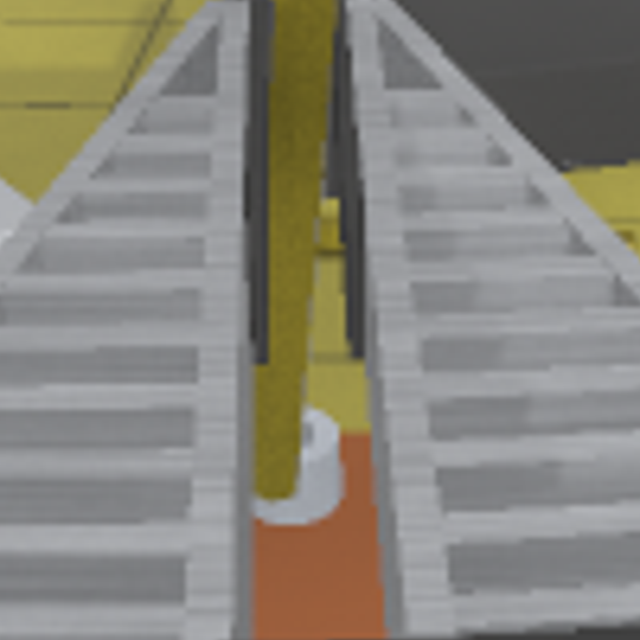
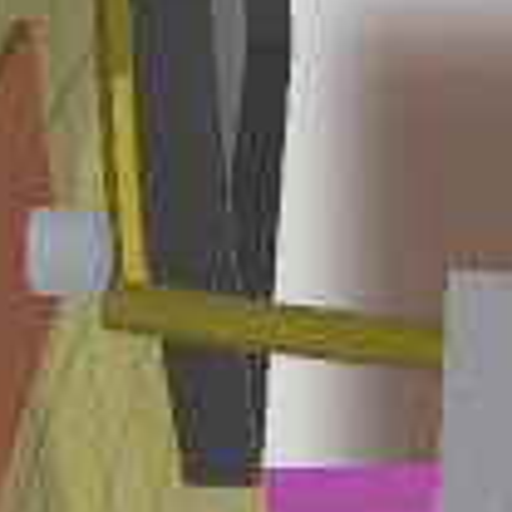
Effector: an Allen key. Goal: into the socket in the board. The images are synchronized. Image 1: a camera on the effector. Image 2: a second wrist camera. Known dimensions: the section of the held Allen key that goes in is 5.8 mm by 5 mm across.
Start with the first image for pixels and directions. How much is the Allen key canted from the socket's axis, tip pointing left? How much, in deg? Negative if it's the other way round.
7
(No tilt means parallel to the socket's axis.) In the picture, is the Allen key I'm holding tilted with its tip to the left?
Yes
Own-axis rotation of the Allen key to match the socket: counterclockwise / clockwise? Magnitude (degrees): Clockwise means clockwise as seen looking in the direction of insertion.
Can't tell exactly from this view: probably between 7 degrees clockwise and 30 degrees counterclockwise. I'd look again from closer, or from another side.
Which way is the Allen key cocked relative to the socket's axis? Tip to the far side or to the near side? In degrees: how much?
Far side, 3 degrees
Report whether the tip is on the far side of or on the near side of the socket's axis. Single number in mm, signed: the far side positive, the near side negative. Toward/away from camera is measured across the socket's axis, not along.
-11
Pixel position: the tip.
[272, 486]
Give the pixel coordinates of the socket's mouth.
[288, 434]
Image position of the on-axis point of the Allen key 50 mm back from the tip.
[305, 32]
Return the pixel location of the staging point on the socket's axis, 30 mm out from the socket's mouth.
[269, 183]
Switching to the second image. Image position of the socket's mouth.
[102, 252]
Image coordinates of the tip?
[104, 303]
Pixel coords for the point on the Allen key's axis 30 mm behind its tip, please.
[379, 340]
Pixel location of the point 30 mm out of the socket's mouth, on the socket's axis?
[360, 255]
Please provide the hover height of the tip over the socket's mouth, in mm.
2 mm
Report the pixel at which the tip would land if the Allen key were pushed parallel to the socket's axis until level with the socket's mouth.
[84, 302]
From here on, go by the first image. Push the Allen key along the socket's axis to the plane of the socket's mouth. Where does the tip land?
[273, 503]
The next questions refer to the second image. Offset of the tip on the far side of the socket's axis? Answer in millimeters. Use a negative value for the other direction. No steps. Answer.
-10
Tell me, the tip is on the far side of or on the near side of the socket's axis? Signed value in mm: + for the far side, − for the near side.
-10
